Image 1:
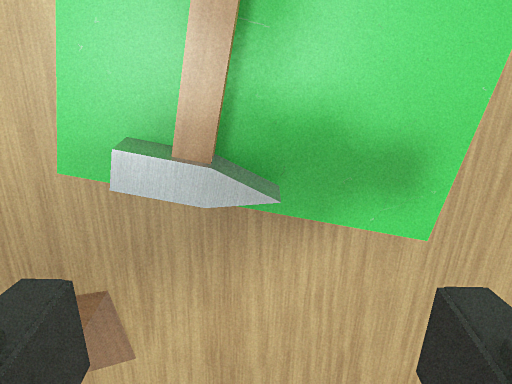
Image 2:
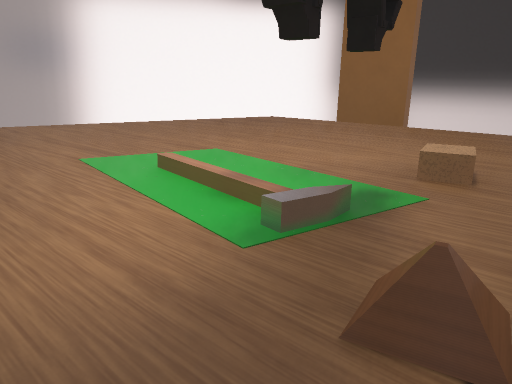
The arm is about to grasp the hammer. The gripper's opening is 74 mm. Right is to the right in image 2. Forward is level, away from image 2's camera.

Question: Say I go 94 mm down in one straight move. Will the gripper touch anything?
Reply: No
